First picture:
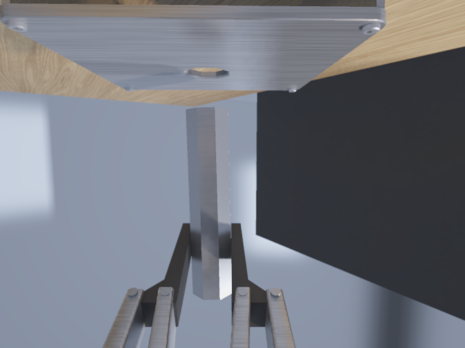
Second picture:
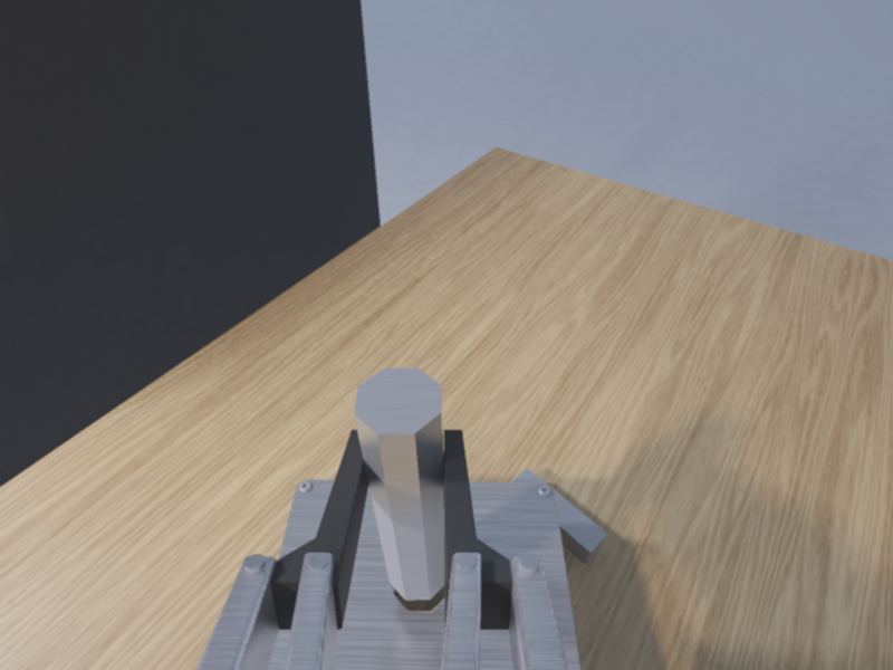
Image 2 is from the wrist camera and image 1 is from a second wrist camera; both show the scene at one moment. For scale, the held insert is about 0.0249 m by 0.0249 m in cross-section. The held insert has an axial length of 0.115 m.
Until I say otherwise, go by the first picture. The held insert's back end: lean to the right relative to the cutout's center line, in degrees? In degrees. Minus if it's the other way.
1.3
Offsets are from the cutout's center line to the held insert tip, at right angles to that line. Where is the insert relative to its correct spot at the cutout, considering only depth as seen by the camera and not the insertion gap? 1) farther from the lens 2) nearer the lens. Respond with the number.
2
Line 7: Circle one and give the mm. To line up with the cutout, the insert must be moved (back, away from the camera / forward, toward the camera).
Back, away from the camera, 4.0 mm
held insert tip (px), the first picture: (207, 109)
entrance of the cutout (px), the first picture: (207, 73)
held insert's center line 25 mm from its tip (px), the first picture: (208, 150)
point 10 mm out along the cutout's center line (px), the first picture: (207, 90)
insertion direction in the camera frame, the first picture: [0.00, -0.99, -0.11]
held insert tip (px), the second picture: (418, 570)
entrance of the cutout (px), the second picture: (420, 582)
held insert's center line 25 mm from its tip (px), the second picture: (415, 543)
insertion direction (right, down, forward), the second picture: [0.00, 0.73, 0.68]
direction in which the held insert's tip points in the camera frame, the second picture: [0.02, 0.73, 0.68]
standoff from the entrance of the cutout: 22.4 mm
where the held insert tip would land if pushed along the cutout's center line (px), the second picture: (420, 591)
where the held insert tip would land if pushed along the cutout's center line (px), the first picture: (207, 72)
